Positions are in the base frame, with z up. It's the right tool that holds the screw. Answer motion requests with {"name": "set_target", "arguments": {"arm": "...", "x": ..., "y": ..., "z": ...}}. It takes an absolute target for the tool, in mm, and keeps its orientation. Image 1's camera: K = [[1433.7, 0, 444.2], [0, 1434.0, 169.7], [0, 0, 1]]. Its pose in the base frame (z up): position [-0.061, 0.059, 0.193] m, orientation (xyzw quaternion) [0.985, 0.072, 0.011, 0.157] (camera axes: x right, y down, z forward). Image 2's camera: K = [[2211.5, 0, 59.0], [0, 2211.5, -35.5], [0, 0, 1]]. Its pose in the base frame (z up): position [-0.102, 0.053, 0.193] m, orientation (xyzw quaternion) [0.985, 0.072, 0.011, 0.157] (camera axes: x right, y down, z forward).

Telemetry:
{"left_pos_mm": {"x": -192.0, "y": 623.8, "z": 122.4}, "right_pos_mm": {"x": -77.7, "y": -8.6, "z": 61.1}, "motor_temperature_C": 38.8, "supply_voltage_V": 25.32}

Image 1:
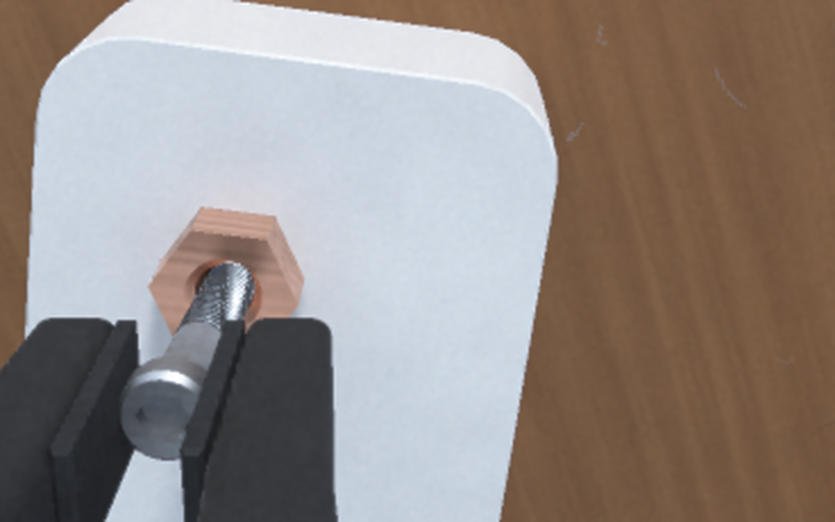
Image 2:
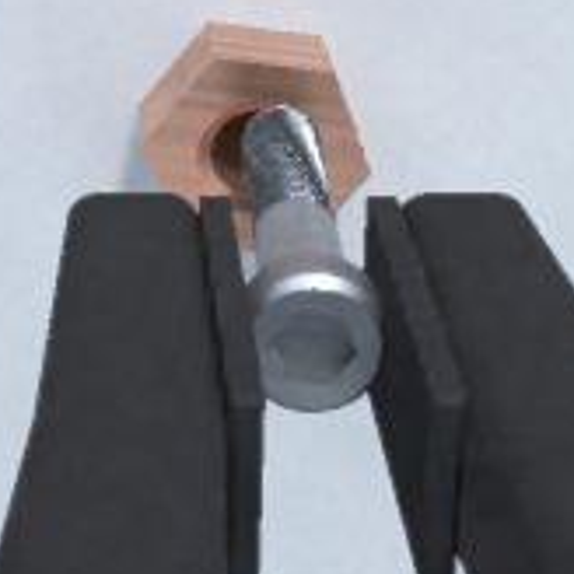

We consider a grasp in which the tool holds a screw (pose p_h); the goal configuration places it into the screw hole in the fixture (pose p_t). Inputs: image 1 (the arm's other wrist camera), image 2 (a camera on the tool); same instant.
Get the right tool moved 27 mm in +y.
{"name": "set_target", "arguments": {"arm": "right", "x": -77.7, "y": 18.4, "z": 61.1}}
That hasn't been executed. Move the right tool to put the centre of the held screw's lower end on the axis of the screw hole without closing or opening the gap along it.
{"name": "set_target", "arguments": {"arm": "right", "x": -78.7, "y": -11.4, "z": 61.1}}
